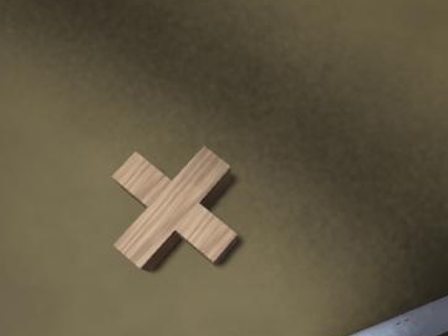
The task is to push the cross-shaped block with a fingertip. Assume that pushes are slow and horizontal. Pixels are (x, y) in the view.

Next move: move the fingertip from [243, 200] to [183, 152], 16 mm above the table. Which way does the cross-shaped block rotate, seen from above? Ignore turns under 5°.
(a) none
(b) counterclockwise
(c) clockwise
b
